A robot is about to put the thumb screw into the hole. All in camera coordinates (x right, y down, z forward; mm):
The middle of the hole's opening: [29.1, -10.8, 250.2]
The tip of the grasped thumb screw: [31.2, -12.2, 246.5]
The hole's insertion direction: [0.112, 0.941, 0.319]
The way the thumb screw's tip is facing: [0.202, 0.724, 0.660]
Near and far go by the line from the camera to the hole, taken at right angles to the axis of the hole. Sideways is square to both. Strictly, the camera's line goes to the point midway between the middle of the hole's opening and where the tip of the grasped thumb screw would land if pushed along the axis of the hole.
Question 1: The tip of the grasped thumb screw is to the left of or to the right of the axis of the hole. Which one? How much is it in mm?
Right, 3 mm
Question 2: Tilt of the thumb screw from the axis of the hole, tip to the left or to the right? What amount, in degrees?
Right, 4 deg
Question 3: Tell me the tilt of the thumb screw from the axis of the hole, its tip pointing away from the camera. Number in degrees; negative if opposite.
+24
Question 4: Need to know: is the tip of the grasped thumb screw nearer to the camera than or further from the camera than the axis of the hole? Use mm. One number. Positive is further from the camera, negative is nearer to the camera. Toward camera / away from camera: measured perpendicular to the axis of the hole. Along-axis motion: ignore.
-3
